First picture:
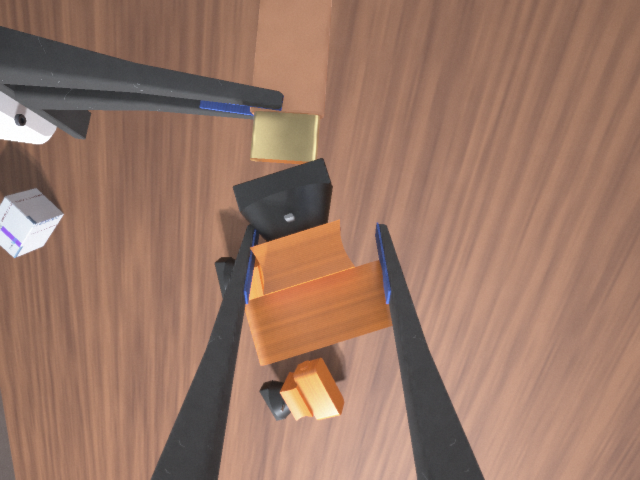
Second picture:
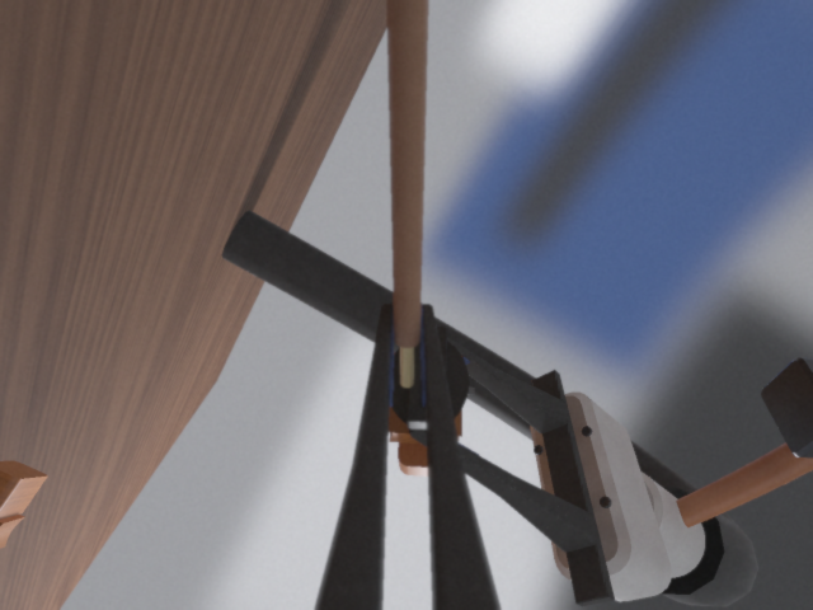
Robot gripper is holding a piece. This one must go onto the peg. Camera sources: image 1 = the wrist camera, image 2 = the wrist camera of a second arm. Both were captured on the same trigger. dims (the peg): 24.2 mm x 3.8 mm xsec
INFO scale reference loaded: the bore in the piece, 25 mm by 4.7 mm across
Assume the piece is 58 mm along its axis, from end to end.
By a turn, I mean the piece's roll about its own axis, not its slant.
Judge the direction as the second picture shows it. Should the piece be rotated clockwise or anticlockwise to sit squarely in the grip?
Anticlockwise
